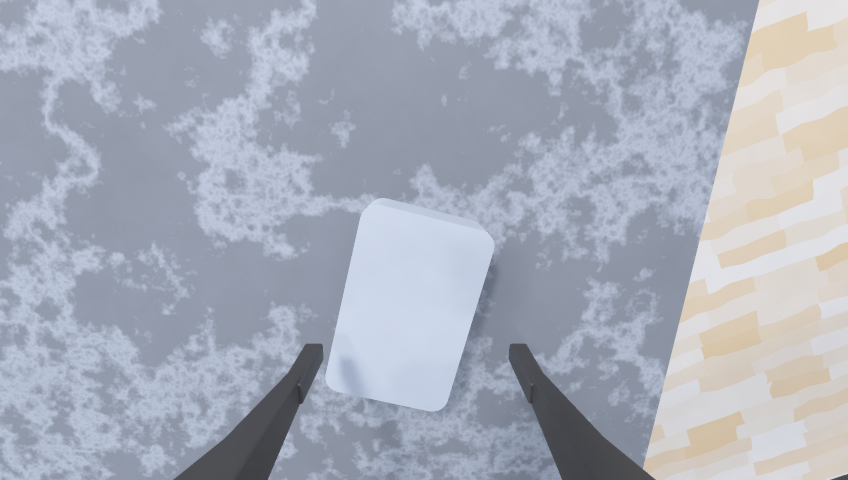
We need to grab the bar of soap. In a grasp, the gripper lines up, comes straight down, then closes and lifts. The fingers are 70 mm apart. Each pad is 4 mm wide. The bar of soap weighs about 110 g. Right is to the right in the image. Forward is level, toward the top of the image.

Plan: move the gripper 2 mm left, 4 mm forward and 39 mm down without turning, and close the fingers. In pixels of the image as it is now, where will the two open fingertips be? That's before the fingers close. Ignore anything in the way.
(338, 301) and (484, 301)

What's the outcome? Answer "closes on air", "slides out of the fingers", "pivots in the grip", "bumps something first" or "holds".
holds
